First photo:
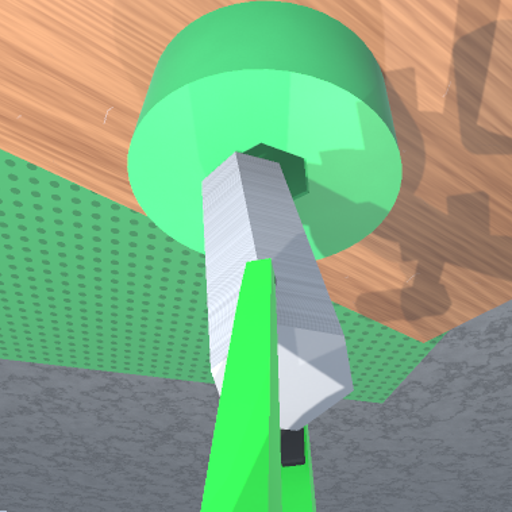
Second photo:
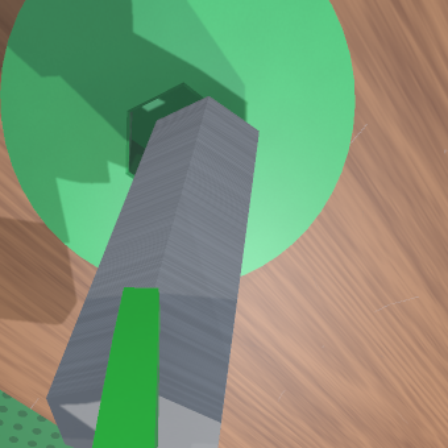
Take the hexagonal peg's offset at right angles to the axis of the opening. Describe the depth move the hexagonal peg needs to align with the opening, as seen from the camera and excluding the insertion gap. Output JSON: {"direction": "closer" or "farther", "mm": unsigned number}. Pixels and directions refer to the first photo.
{"direction": "closer", "mm": 2.3}
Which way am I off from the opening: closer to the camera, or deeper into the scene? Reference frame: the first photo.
Deeper into the scene.
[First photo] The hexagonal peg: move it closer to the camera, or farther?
Closer
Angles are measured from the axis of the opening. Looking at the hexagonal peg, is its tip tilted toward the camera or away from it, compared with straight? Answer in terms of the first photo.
away
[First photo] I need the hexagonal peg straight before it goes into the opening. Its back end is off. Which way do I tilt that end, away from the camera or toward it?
Away from the camera.
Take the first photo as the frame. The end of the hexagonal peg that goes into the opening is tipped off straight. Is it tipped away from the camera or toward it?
away
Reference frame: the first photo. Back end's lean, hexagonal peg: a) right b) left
a
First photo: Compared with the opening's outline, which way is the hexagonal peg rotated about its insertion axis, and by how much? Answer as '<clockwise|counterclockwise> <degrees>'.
counterclockwise 4
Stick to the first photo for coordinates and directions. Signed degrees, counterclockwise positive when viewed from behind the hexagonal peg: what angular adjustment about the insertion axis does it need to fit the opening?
-4
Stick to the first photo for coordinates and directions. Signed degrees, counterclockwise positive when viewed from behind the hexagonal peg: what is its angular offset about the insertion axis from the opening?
+4
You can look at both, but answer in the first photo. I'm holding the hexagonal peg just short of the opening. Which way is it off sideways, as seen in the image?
Left.
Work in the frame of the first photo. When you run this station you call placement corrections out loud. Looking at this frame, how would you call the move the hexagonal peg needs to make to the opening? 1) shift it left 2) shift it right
2
